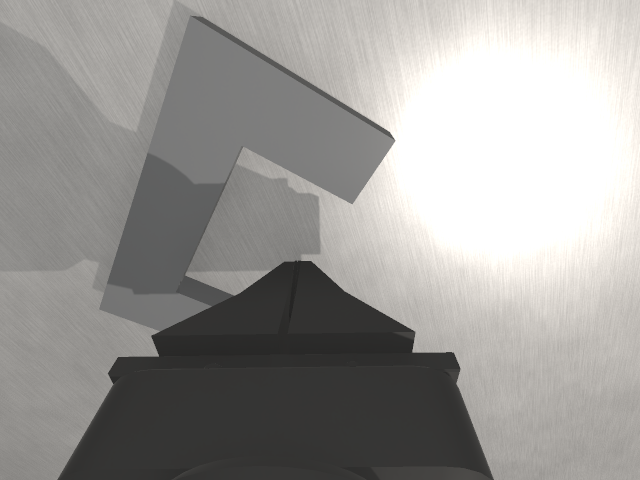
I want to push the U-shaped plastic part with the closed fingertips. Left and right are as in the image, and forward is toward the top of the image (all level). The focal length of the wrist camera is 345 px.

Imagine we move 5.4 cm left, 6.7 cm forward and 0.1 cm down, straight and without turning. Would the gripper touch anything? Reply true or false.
true
